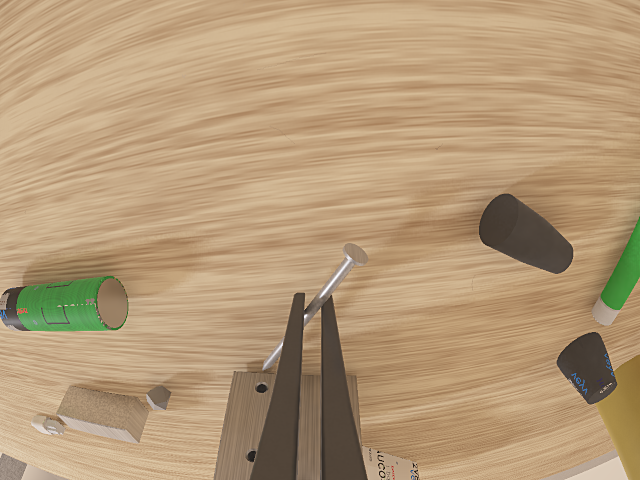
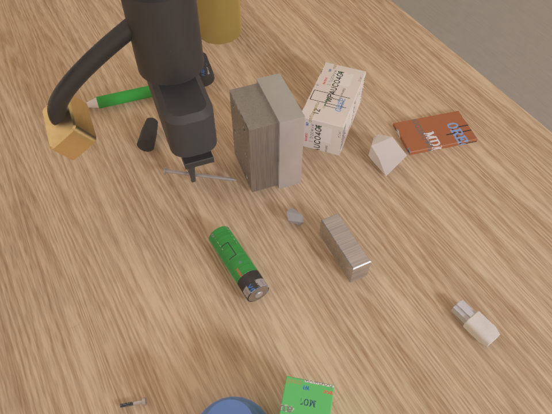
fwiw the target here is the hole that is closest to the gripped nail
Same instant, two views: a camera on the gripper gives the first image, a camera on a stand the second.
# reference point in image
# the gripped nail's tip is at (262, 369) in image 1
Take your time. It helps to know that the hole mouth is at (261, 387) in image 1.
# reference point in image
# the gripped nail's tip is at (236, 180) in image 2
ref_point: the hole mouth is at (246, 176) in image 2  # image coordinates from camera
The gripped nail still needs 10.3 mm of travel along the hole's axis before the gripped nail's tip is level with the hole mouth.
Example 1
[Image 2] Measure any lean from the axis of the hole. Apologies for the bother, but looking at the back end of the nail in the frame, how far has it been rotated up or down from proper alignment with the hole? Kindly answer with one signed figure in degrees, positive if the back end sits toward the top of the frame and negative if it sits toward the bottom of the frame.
+23°

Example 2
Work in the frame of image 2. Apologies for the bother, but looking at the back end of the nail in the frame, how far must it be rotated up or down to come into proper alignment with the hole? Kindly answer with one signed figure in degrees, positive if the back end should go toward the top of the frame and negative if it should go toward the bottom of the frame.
-23°

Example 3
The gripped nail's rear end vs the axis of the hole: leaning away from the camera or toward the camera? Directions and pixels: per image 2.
Away

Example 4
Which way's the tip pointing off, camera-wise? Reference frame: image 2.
Toward the camera.

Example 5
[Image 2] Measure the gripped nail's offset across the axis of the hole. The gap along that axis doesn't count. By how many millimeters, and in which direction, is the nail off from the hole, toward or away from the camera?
2.4 mm away from the camera
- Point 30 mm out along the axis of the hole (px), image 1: (254, 343)
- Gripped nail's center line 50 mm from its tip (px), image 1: (321, 297)
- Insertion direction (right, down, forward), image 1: [-0.03, 0.84, 0.54]
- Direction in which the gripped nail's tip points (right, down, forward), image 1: [-0.48, 0.70, 0.52]
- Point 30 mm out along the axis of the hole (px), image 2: (217, 184)
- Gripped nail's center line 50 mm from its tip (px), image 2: (185, 173)
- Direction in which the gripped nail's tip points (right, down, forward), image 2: [0.99, 0.13, -0.02]
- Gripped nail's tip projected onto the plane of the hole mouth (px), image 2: (246, 177)
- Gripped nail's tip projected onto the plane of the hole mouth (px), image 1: (264, 383)

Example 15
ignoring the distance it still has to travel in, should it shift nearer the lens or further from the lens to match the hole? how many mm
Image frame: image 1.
nearer the lens, 1.8 mm

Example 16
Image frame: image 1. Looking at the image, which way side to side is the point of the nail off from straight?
Left

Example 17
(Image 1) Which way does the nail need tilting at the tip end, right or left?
Right
